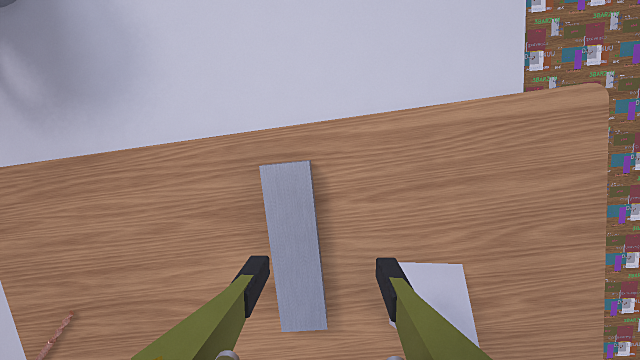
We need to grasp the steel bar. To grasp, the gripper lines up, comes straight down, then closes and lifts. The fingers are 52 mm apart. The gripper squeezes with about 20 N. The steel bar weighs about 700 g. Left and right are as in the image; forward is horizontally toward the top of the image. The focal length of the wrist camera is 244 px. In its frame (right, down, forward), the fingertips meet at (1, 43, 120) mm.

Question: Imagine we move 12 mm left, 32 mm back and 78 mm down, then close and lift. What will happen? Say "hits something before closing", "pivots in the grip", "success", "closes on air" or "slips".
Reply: hits something before closing

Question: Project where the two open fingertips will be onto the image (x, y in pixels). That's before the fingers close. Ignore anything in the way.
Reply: (279, 256) and (342, 257)

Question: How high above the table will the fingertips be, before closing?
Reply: 10 mm

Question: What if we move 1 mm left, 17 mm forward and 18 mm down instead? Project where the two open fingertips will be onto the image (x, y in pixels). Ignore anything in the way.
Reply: (275, 220) and (368, 221)

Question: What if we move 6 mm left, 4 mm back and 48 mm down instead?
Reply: (279, 236) and (354, 237)

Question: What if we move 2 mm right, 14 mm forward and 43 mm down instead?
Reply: (288, 214) and (367, 215)

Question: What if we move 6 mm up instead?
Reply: (266, 271) and (378, 274)

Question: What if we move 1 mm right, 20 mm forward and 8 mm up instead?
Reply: (266, 232) and (382, 233)

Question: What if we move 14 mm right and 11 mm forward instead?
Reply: (297, 245) and (406, 246)

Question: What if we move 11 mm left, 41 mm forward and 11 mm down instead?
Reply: (251, 180) and (351, 180)
